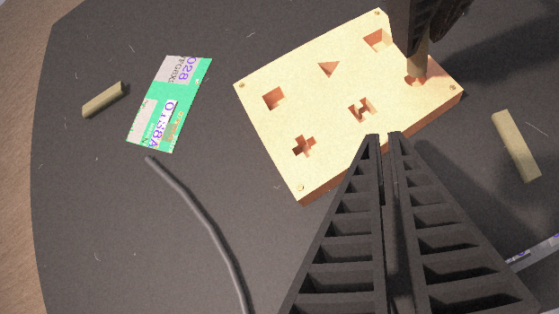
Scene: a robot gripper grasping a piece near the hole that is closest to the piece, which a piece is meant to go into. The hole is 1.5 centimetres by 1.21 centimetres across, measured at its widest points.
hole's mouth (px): (415, 77)
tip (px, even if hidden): (416, 70)
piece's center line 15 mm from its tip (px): (417, 54)
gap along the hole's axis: 8.1 mm
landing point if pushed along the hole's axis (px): (415, 77)
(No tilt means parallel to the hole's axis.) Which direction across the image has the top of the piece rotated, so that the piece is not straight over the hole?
Left
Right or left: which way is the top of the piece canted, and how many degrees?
Left, 5 degrees
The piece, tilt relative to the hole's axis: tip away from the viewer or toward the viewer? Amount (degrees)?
toward, 2°
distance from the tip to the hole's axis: 0.3 mm
